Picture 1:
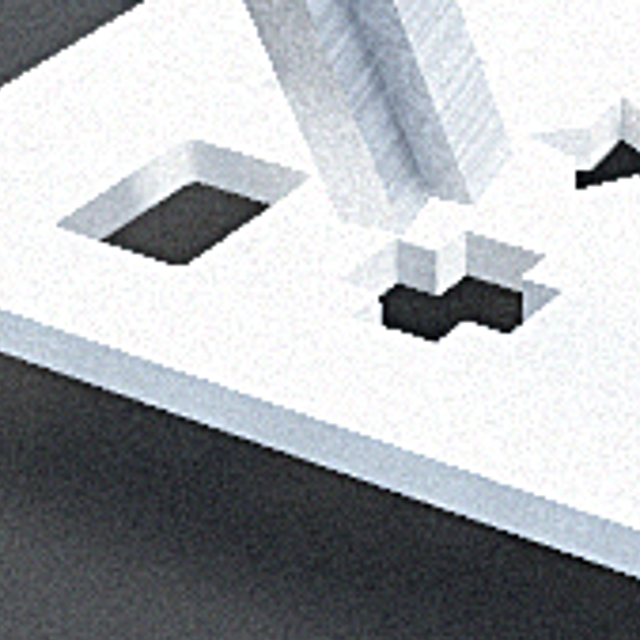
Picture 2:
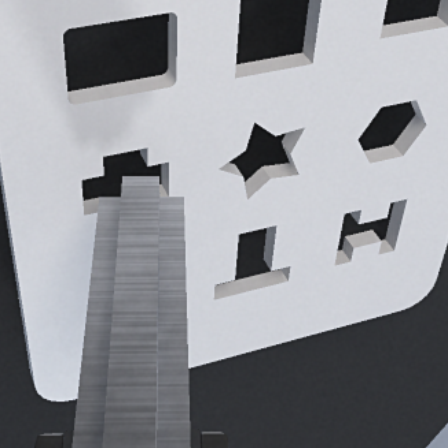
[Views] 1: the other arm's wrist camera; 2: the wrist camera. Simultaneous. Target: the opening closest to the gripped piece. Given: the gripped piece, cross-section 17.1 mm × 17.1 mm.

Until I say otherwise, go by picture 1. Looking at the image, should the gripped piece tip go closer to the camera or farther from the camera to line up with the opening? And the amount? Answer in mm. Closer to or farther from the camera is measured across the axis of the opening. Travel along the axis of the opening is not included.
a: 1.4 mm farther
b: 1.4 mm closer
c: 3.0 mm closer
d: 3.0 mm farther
b
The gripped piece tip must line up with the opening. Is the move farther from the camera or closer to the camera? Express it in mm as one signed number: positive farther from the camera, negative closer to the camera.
-1.4
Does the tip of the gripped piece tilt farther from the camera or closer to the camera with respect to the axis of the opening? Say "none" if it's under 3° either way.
farther
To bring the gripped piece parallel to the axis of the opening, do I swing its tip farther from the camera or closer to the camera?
closer
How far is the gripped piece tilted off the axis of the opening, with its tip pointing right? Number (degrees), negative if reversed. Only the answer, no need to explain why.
16.0
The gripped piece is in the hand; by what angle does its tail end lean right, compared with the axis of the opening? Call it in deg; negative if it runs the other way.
-16.0
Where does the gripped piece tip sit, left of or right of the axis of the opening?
left
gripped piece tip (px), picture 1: (418, 164)
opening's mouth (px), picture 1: (450, 285)
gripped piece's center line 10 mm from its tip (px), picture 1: (384, 80)
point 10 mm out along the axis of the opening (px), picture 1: (447, 188)
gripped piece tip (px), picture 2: (142, 211)
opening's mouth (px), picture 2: (126, 188)
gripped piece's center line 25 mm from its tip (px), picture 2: (139, 288)
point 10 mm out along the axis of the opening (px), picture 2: (141, 217)
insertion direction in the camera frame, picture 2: [-0.35, -0.66, 0.67]
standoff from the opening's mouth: 11.8 mm
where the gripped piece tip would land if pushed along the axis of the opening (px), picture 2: (124, 178)
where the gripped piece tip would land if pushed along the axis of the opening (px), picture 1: (422, 278)
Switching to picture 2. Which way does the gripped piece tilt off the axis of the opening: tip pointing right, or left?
right
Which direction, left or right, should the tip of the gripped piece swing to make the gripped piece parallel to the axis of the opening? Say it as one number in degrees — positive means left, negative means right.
16.3
